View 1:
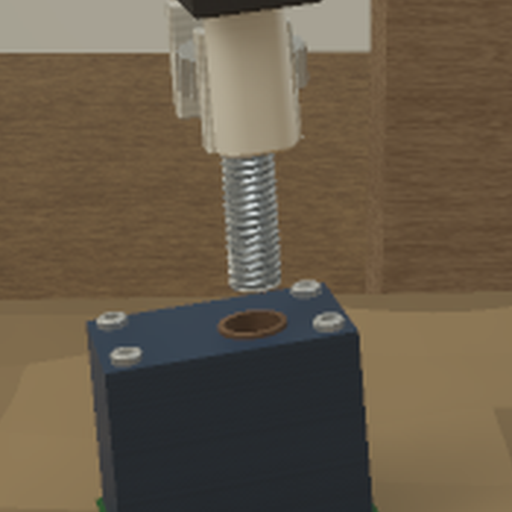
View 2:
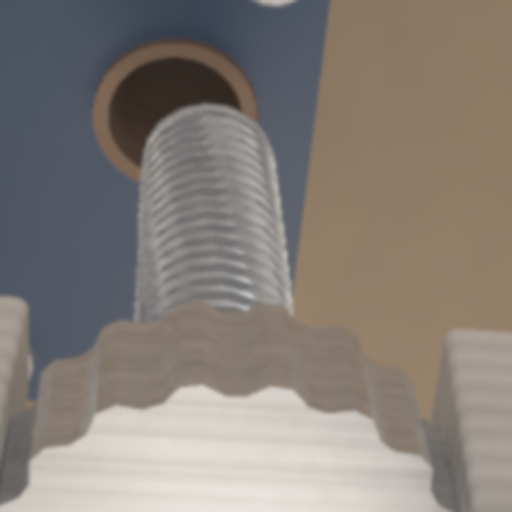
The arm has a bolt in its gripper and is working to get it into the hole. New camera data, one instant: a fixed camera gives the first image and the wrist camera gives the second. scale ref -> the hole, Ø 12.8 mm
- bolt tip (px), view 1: (255,284)
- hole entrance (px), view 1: (252,322)
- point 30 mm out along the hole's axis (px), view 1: (241,192)
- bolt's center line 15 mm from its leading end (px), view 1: (251,219)
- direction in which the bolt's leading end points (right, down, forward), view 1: [0.05, 0.99, 0.14]
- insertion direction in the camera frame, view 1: [0.08, 0.99, 0.11]
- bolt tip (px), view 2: (207,160)
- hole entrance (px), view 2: (175,118)
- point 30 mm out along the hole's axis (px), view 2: (161,291)
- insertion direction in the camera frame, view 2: [0.02, -0.46, 0.89]
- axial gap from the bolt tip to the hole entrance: 10 mm
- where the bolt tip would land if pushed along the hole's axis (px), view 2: (209,112)
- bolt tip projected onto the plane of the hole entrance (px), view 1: (259,326)

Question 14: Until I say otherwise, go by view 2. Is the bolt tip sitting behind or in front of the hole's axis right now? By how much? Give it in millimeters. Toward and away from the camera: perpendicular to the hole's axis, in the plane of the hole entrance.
1 mm in front

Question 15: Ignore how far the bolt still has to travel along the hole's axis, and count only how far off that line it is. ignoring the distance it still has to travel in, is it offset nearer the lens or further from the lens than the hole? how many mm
nearer the lens, 1 mm

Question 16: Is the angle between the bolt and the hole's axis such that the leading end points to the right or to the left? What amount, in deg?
2 degrees left

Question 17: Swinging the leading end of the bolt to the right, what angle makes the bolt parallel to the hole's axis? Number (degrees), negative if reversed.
2

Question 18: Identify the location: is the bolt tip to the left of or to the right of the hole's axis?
right

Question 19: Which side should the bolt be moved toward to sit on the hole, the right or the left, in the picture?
left

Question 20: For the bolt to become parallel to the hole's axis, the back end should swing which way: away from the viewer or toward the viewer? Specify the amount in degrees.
1 degree away

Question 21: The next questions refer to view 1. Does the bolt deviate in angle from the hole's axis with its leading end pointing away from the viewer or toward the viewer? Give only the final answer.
away

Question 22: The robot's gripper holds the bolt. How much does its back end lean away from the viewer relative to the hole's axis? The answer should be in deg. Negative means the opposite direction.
-2
